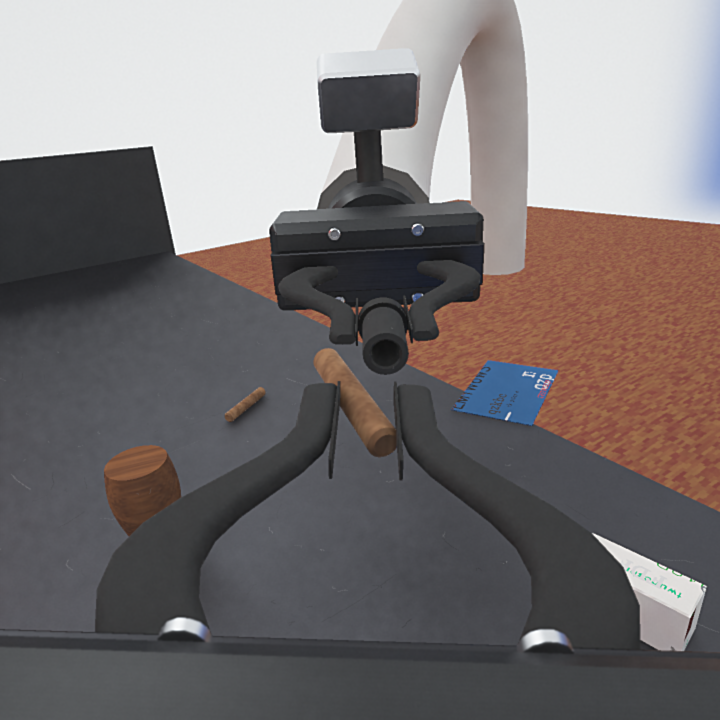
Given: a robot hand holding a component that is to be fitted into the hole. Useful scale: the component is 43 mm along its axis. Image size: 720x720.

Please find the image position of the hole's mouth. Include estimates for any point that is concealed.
(385, 354)

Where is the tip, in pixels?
(325, 358)

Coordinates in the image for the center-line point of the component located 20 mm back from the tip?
(349, 393)

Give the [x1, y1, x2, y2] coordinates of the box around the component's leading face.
[316, 350, 334, 367]

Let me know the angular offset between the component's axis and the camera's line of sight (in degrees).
30

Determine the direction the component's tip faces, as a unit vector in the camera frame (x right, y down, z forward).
[-0.33, -0.42, 0.84]

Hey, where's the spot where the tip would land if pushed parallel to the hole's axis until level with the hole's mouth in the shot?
(325, 356)

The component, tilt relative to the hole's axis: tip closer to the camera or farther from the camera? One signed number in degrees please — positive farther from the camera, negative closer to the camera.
0

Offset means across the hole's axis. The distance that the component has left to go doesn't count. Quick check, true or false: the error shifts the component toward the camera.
False

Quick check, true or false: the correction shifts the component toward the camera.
True
